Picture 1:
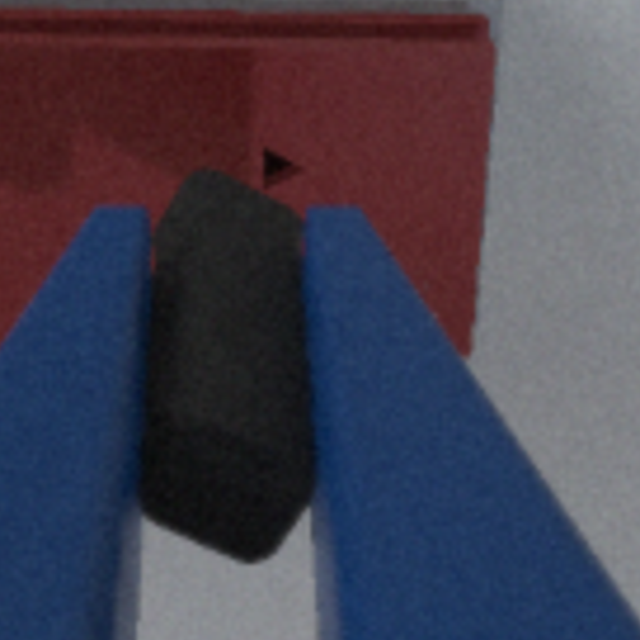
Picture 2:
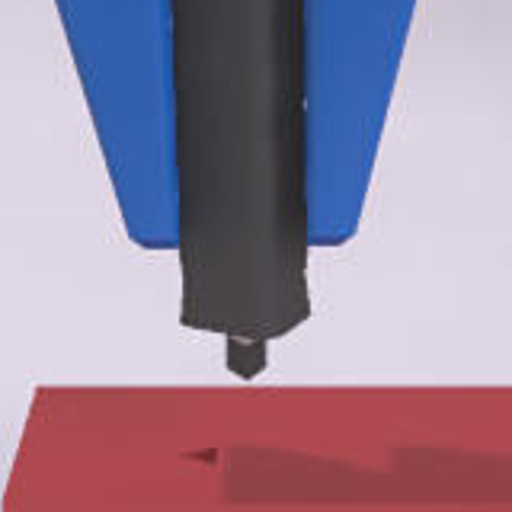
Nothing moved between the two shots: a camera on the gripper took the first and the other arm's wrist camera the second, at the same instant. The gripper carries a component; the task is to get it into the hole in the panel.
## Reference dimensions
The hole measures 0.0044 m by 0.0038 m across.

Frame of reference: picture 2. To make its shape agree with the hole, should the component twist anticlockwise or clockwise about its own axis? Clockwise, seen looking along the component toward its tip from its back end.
Anticlockwise

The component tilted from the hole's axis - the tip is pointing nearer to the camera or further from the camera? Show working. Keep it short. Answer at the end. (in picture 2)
Tip at (246, 372)
30 mm back along its center line: (239, 54)
If it were straight, that would be at (245, 50)
The difference has a component of 3.3 px nearer to the camera
At about 2.35 px/mm, that's 3.3 / 2.35 = 1.4 mm
Its back end leans asin(1.4 / 30) = 3° that way, so its tip points further from the camera
Answer: Further

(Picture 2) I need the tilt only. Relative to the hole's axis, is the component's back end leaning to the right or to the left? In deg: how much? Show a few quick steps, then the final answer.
Tip at (246, 372)
30 mm back along its center line: (239, 54)
If it were straight, that would be at (245, 50)
The difference has a component of 7.0 px to the left
At about 11.42 px/mm, that's 7.0 / 11.42 = 0.6 mm
Its back end leans asin(0.6 / 30) = 1° that way, so its tip points to the right
Answer: 1 degree left

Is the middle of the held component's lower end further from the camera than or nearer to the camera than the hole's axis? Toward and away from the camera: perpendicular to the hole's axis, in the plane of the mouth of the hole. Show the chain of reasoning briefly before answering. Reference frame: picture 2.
Picture 2: tip at (246, 372), hole at (203, 455)
Picture 1: tip at (227, 203), hole at (277, 169)
Let g be the gap along the axis, d the offset away from picture 2's camera, and s the offset to the right in picture 2
s ≈ 4.2 mm
In picture 2 it looks 7.7 mm out along the axis: 0.92 g + 0.38 d = 7.7
In picture 1 it looks 2.8 mm out along the axis: 0.47 g + 0.88 d = 2.8
Solving: g = 9.1 mm, d = -1.7 mm
Answer: Nearer

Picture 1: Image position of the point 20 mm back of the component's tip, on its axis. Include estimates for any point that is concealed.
(227, 326)

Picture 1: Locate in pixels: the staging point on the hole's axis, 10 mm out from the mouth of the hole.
(278, 226)

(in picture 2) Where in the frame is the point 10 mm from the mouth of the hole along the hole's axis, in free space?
(202, 357)

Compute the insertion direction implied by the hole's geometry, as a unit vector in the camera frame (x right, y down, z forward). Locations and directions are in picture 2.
[0.00, 0.90, 0.43]

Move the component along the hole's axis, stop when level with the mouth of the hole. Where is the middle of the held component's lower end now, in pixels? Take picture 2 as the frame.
(247, 462)

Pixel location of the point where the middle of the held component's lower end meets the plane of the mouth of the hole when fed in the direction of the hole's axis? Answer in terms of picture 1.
(229, 152)
